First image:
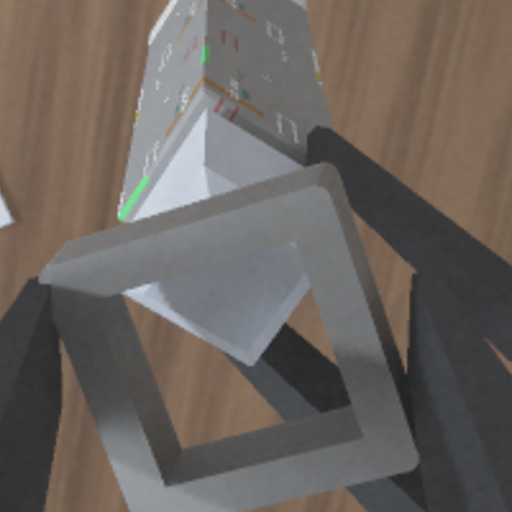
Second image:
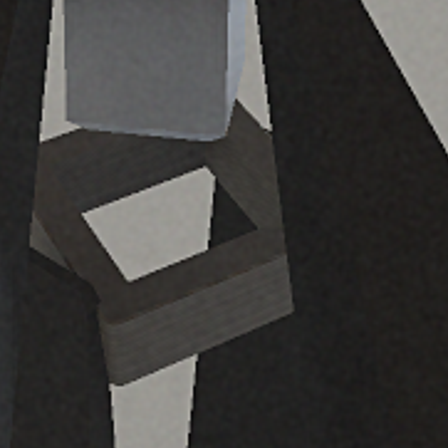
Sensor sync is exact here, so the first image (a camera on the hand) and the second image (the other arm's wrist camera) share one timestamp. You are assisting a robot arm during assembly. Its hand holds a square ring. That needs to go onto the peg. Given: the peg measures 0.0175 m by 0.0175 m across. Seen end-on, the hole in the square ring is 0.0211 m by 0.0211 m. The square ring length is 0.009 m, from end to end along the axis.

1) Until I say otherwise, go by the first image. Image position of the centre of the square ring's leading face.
(241, 335)
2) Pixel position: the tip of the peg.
(228, 276)
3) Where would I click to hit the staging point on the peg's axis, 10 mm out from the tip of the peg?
(228, 314)
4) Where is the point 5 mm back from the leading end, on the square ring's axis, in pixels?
(234, 353)
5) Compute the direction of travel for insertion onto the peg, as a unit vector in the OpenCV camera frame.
[0.04, -0.41, 0.91]
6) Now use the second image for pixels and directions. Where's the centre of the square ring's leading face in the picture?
(169, 188)
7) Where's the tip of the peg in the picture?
(158, 105)
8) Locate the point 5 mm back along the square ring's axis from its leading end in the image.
(170, 221)
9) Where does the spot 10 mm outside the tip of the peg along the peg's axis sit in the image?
(158, 181)
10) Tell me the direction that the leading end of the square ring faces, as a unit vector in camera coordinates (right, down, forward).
[-0.06, -0.87, -0.49]
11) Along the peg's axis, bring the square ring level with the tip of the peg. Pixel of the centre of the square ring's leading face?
(169, 118)
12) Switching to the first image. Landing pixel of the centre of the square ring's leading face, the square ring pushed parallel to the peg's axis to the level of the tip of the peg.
(240, 300)
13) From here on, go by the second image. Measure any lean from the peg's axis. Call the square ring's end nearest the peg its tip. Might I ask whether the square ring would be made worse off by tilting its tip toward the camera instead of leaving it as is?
Yes
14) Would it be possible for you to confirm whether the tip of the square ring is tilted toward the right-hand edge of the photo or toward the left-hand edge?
It is tilted toward the left-hand edge.
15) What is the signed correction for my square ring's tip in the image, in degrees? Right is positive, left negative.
2.4°
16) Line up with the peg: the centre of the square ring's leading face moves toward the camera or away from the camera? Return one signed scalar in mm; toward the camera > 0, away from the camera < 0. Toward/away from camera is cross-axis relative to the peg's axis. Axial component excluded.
-2.8
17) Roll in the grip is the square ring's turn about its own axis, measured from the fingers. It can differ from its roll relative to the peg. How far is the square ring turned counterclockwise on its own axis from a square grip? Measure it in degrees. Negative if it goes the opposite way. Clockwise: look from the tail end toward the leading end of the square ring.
18.8
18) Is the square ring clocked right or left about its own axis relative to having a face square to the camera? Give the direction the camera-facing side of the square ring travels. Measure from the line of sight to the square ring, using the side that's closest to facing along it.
Right
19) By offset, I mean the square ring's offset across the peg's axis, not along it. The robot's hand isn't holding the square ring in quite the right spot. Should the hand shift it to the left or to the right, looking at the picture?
It should shift it to the left.
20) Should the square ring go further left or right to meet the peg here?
left
